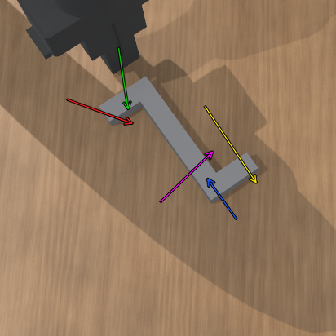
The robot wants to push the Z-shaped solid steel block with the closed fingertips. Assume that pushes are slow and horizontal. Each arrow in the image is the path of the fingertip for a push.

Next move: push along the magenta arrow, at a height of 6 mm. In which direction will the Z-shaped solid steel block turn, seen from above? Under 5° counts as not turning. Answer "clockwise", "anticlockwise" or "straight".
anticlockwise
